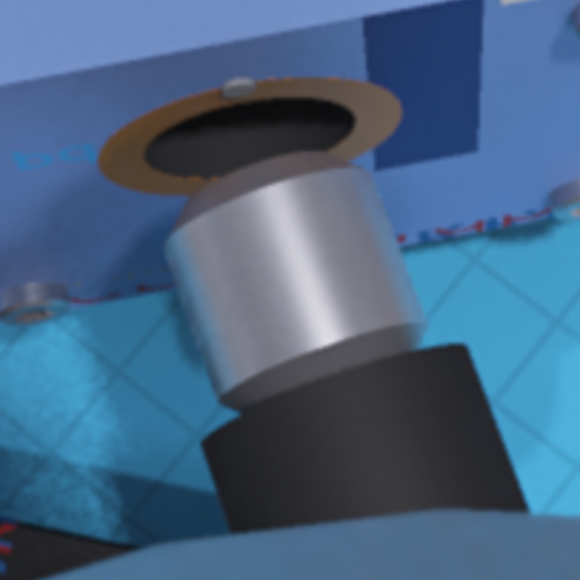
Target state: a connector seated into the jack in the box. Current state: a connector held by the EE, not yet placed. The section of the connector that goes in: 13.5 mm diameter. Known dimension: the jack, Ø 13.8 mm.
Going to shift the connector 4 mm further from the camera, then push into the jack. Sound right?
Not yet. Swing the connector's rear end 9.2 degrees to the left and 5.9 degrees nearer to the camera, pivoting on its tip. Then make that move, and push it straight in.

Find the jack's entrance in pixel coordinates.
(250, 139)

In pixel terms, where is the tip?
(257, 182)

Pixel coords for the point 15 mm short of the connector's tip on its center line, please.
(340, 412)

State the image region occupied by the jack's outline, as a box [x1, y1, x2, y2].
[143, 96, 355, 179]

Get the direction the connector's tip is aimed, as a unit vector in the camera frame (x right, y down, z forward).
[-0.34, -0.90, 0.27]

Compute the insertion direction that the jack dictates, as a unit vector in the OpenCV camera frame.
[-0.18, -0.91, 0.37]

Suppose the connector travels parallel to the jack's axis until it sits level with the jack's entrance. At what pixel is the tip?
(245, 118)

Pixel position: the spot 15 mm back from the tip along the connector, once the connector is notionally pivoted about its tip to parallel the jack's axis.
(300, 418)
